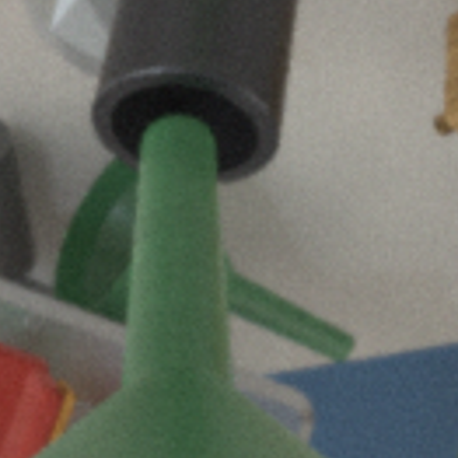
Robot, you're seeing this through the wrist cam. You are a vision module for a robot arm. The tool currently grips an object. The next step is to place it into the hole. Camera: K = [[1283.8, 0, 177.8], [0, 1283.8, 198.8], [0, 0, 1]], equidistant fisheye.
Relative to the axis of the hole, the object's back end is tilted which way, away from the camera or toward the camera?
Toward
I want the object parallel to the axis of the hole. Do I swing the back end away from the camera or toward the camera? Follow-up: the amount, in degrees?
20.5° away
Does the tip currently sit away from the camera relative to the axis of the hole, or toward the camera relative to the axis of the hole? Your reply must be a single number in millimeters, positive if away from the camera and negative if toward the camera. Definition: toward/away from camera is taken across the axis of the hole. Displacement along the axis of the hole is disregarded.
-2
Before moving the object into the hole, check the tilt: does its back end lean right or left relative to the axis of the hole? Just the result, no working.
Right
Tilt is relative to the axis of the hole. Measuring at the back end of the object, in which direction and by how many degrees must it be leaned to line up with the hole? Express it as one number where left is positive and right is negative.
+6.1°
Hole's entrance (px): [184, 132]
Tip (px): [178, 146]
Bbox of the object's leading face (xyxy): [142, 116, 214, 175]
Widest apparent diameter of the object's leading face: 72 px
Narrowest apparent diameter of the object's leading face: 59 px
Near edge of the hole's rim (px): [193, 86]
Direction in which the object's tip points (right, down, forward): [0.00, -0.60, 0.80]
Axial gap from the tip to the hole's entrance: 4 mm
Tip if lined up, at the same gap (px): [179, 156]
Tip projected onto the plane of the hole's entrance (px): [182, 122]
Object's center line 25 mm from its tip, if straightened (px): [148, 304]
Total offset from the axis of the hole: 2 mm
